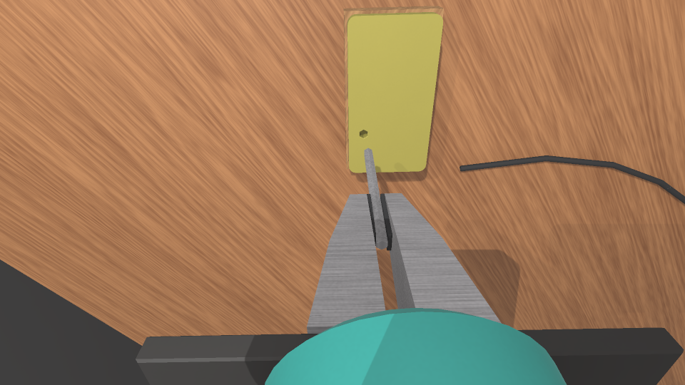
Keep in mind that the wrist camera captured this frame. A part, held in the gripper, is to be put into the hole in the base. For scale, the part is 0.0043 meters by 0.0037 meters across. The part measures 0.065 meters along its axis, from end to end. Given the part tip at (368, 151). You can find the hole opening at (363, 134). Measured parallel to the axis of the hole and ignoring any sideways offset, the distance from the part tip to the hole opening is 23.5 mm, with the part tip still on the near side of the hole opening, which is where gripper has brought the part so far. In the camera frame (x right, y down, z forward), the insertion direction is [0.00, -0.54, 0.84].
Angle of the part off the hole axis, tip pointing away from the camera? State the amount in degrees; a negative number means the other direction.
-1

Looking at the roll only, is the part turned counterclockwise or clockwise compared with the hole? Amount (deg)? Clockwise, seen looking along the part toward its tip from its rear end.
Hard to tell from this view: somewhere between 8 deg clockwise and 24 deg counterclockwise. I'd look again from closer, or from another side.

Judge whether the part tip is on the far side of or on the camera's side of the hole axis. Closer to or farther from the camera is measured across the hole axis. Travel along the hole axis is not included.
camera's side

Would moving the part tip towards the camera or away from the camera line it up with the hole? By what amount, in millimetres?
away, 1.1 mm

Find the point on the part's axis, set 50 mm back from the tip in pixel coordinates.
(377, 217)

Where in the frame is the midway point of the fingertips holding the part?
(375, 200)

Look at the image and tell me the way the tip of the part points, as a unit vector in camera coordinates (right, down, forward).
[0.00, -0.56, 0.83]

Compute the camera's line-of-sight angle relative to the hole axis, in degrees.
24 deg

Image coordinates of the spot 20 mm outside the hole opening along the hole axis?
(366, 151)

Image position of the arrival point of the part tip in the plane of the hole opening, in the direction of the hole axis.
(364, 132)
